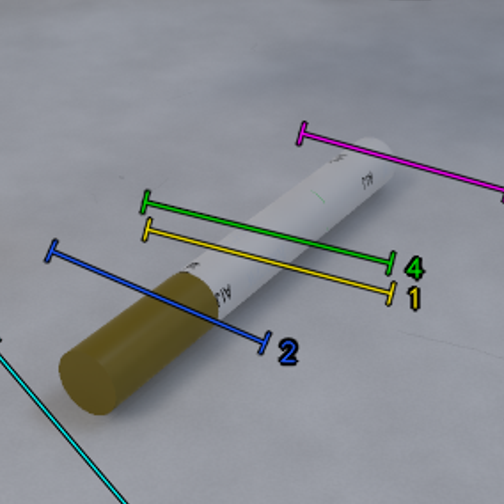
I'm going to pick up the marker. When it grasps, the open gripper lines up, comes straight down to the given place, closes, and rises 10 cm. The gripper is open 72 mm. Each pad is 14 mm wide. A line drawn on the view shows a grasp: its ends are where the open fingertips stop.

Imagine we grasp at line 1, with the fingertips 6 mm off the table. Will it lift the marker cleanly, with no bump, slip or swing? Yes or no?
Yes
